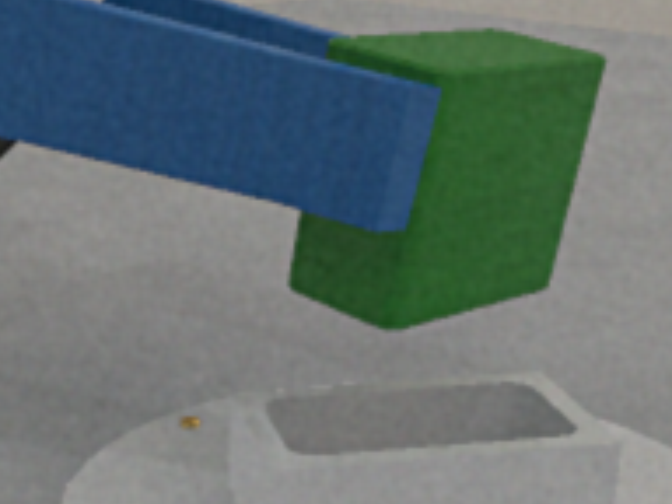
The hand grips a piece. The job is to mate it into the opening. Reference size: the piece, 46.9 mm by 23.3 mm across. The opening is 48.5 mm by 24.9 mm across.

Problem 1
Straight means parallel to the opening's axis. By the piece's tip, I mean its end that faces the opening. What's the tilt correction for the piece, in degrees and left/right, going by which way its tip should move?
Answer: 8° right
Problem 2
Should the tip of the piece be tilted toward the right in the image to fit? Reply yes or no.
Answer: yes
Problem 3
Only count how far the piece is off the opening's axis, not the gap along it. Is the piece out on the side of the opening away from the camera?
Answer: Yes
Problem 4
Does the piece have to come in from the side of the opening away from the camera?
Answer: Yes
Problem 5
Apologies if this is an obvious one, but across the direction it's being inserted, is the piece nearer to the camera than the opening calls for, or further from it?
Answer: further
